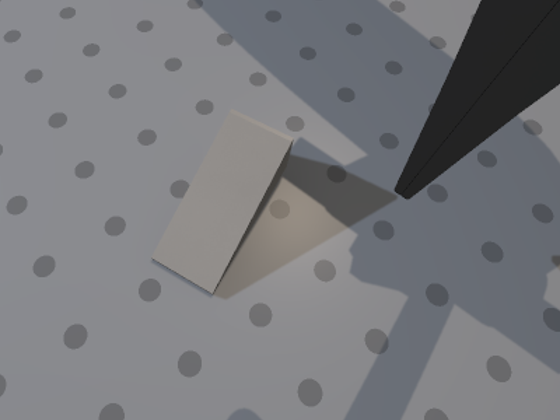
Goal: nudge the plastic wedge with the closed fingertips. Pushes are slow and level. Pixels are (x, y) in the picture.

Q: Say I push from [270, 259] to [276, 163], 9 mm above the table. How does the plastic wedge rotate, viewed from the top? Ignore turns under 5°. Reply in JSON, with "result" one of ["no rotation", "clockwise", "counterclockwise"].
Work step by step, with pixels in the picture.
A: In the picture, it goes mostly up.
The center of mass is at [233, 186].
The push's line passes right of the center of mass.
Pushing up, right of the center of mass, turns it counterclockwise.
Answer: {"result": "counterclockwise"}
